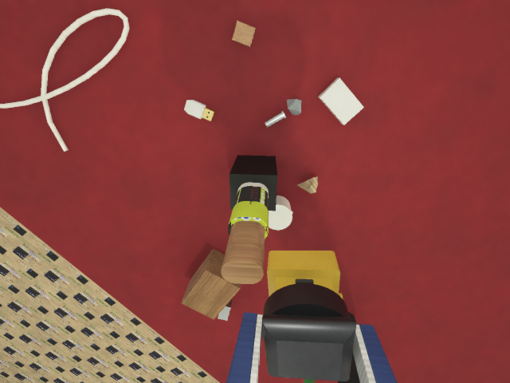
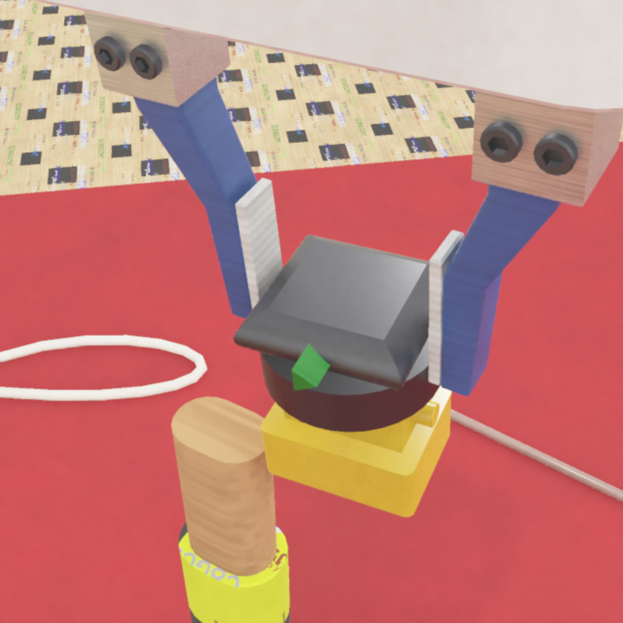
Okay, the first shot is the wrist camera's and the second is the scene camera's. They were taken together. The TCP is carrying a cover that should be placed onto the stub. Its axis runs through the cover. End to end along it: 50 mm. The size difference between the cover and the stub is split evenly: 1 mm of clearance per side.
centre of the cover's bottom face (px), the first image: [301, 269]
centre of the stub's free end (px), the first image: [242, 272]
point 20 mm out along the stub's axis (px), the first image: [238, 299]
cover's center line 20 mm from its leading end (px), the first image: [303, 298]
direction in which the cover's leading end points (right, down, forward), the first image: [0.11, -0.43, 0.90]
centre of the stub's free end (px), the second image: [221, 428]
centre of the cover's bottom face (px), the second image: [359, 451]
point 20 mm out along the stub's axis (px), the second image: [215, 369]
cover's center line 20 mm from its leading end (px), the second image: [355, 391]
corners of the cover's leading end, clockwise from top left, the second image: [314, 390], [452, 430], [411, 520], [265, 472]
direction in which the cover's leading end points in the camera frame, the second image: [0.08, 0.74, 0.67]
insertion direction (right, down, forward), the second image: [0.00, 0.75, 0.66]
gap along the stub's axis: 4.0 mm
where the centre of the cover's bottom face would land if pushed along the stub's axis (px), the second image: [359, 462]
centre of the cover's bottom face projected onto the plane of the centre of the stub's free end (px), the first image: [300, 264]
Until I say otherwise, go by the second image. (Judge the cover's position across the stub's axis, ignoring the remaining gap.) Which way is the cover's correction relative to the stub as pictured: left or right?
Left
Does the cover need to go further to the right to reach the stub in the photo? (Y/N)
N
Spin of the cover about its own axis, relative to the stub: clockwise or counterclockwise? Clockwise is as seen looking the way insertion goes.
counterclockwise
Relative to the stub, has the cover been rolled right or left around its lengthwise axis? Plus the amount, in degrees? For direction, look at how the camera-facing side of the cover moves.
right, 5 degrees
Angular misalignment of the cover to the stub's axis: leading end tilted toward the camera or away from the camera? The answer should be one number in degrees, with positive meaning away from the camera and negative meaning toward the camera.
1
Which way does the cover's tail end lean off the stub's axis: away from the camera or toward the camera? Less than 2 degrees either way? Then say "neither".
neither
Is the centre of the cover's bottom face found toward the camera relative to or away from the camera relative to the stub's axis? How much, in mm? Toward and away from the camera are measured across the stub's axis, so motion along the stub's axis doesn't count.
toward, 11.8 mm
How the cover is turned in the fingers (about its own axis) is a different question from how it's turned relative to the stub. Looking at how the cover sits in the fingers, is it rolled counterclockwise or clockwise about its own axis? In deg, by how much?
counterclockwise, 5 degrees
